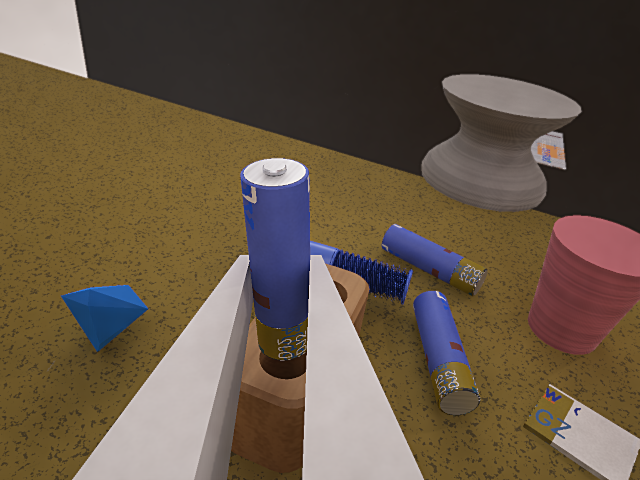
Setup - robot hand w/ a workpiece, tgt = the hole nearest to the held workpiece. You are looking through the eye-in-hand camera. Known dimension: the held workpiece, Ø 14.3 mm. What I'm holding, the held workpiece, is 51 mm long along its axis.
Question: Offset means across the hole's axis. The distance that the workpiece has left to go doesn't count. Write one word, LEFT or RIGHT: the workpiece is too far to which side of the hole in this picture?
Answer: LEFT
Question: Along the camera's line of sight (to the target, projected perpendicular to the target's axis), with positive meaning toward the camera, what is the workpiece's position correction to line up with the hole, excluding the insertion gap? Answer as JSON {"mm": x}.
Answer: {"mm": -2.8}
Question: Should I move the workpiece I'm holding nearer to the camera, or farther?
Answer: I should move it farther.
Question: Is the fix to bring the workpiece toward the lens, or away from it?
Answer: Away from the lens, 2.8 mm.
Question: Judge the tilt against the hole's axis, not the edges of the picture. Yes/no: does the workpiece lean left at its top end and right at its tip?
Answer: yes
